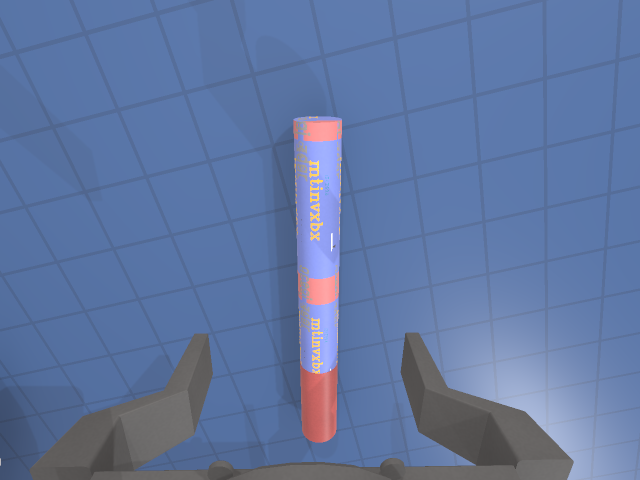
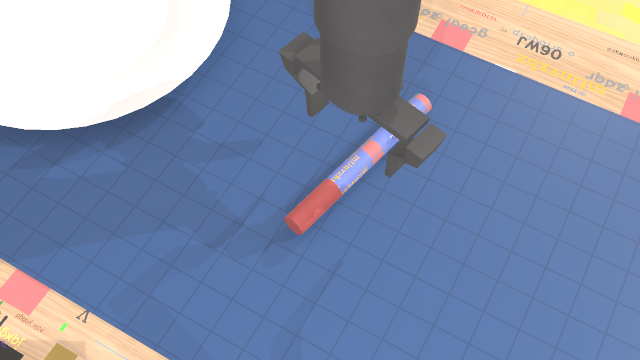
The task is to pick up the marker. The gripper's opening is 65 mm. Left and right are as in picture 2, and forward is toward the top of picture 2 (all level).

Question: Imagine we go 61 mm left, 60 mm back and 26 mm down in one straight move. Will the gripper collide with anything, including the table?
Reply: No
